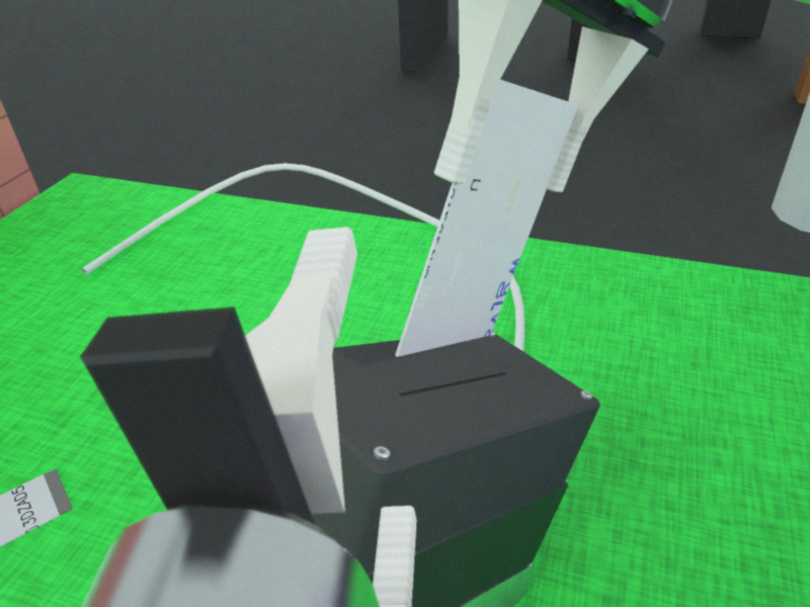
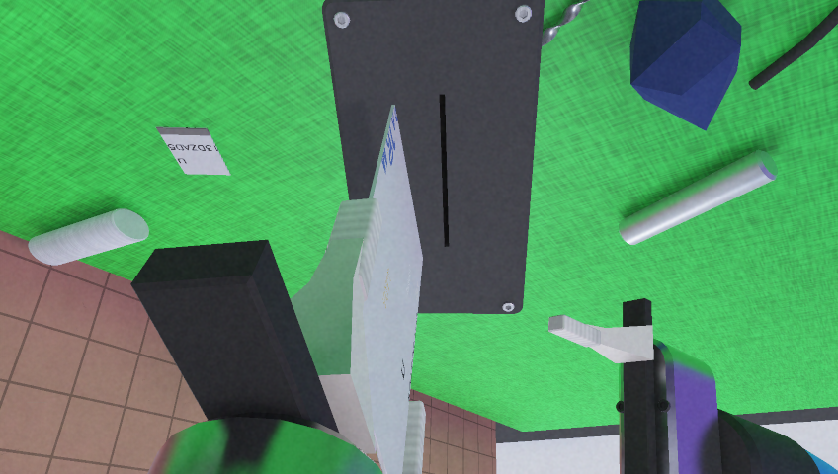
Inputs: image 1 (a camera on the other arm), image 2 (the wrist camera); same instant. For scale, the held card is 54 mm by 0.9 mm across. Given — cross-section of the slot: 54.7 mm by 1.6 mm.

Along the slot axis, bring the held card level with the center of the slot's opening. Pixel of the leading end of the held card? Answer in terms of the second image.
[410, 173]
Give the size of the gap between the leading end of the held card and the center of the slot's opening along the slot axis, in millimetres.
8.8 mm
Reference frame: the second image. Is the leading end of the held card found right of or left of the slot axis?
Left
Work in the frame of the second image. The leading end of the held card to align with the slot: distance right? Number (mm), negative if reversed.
10.6
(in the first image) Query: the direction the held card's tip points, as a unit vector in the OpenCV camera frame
[-0.29, 0.89, 0.34]
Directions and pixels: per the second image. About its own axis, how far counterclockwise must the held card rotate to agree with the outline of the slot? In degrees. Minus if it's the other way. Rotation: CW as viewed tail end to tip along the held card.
-5
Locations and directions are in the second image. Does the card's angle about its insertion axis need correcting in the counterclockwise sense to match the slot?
No.
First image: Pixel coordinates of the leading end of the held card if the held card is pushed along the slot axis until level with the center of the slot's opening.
[439, 366]
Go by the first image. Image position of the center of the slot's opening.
[457, 383]
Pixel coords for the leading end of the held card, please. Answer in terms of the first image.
[447, 344]
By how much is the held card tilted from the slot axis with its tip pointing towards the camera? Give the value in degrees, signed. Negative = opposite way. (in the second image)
0
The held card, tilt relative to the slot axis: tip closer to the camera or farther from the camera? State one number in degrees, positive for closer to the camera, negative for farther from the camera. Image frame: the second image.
0
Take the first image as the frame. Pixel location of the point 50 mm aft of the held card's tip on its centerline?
[496, 206]
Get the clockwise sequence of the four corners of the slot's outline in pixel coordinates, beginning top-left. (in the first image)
[399, 393], [503, 372], [506, 374], [403, 396]
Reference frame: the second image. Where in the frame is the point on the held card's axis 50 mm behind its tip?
[391, 300]
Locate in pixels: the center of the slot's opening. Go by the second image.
[444, 177]
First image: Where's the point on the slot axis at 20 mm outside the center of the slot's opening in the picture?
[477, 330]
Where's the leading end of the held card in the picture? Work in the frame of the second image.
[408, 187]
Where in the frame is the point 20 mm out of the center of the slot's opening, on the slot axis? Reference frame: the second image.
[442, 212]
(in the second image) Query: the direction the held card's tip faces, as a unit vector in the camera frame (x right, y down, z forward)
[0.06, -0.59, 0.80]
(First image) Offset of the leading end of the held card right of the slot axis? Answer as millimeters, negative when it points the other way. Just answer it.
-7.7
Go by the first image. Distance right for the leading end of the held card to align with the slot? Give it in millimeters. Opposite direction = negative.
7.7
